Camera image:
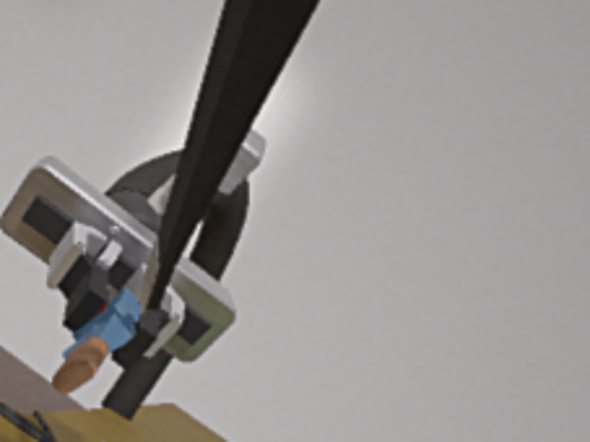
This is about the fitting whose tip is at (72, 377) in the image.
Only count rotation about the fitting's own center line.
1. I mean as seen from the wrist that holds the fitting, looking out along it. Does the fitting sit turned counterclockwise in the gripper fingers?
Yes
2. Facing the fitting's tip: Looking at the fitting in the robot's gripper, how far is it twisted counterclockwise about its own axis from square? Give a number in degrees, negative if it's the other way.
-13
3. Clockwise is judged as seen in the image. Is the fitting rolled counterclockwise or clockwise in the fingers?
Clockwise
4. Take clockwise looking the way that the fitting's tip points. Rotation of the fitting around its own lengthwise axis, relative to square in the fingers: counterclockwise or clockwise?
Counterclockwise
